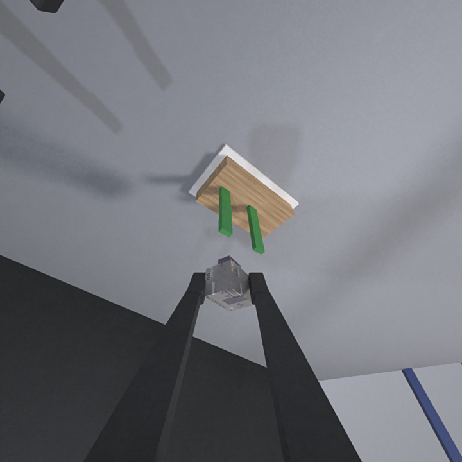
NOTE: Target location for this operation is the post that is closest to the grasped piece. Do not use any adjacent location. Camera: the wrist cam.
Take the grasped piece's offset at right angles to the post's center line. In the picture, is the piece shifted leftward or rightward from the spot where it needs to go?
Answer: It's shifted rightward.

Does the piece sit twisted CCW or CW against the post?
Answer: It sits twisted 18.6° CW.

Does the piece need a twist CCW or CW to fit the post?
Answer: It needs an 18.6° twist CCW.

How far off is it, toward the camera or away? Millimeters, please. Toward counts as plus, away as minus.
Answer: -3 mm

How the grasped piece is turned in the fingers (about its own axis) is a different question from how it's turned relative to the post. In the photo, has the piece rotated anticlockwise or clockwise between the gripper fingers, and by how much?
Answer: It has rotated 31.9° anticlockwise between the fingers.

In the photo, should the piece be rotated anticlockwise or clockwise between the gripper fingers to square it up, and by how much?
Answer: It should be rotated 31.9° clockwise between the fingers.

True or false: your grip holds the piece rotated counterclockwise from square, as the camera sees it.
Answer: True
